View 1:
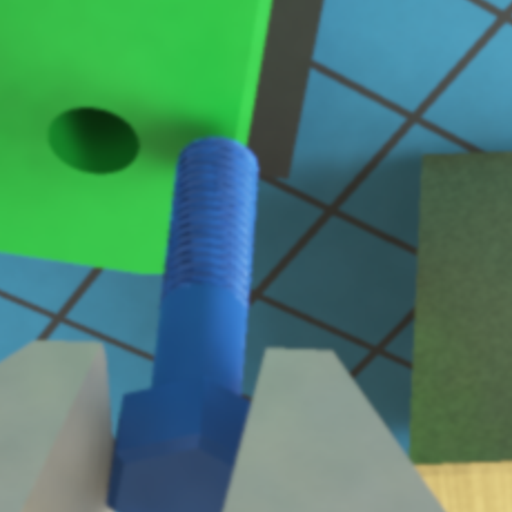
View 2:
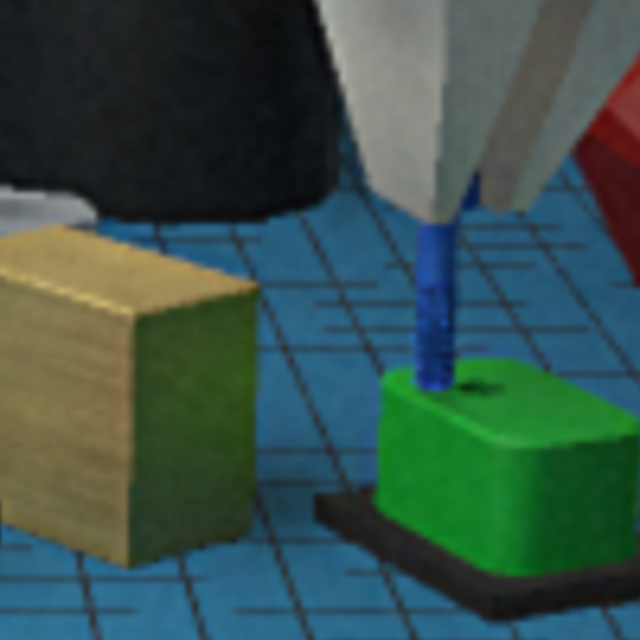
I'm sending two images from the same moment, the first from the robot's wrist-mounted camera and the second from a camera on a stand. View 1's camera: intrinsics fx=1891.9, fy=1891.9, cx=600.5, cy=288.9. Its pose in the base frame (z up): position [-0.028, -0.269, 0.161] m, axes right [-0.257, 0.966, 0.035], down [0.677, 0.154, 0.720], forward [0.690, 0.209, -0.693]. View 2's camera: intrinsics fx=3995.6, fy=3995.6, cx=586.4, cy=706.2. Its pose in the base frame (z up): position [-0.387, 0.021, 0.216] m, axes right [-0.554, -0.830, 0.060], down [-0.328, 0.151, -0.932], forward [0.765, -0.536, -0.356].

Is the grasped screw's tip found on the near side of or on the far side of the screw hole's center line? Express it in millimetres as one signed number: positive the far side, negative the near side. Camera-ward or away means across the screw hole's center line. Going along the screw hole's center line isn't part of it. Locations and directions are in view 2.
-6.3

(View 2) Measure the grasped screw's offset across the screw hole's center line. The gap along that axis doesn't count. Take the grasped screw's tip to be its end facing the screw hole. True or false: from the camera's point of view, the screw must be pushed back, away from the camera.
True

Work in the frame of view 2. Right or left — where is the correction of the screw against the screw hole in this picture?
Right

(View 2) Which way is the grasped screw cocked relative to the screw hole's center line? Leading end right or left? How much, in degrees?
right, 1°

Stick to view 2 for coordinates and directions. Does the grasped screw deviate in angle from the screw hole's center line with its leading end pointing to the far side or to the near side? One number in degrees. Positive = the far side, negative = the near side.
3

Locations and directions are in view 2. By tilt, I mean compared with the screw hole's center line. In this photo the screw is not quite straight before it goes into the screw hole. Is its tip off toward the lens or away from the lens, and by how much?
Away from the lens, 3°
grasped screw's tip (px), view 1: (217, 165)
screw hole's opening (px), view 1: (93, 141)
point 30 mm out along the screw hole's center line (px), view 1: (22, 456)
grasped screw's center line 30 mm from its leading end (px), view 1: (187, 478)
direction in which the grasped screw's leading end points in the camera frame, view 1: [-0.08, -0.70, 0.71]
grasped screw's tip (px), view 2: (433, 384)
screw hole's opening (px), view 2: (481, 388)
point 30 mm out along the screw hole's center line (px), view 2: (492, 182)
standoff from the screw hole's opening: 2.1 mm
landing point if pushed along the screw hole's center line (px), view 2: (432, 398)
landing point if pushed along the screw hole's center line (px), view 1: (220, 146)
